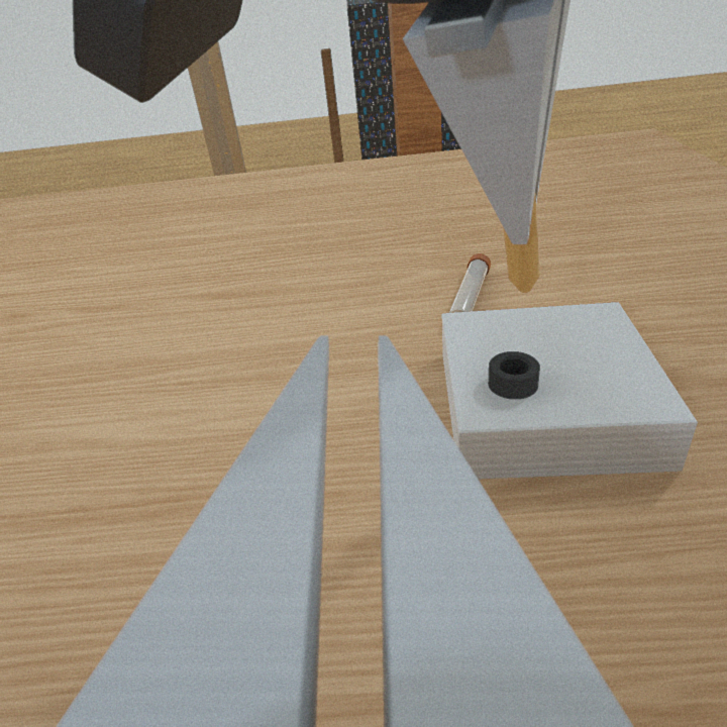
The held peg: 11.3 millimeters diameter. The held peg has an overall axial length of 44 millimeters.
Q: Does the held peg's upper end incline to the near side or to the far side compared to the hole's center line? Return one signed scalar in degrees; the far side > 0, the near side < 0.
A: -13
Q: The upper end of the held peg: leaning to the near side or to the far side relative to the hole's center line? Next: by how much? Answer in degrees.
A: 13° to the near side
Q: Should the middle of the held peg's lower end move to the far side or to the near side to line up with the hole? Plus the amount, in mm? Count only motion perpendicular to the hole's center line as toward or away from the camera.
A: 0.4 mm to the far side
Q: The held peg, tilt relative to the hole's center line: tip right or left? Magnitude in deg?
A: 7° right
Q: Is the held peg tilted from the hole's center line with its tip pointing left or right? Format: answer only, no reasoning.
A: right
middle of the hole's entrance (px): (514, 364)
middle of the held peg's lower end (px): (525, 289)
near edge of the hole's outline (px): (513, 373)
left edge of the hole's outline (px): (499, 363)
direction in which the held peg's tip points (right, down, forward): [0.26, 0.67, 0.70]
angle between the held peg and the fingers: 0°
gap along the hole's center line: 36.0 mm
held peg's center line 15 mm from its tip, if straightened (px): (527, 252)
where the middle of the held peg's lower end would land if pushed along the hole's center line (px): (519, 365)
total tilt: 14°
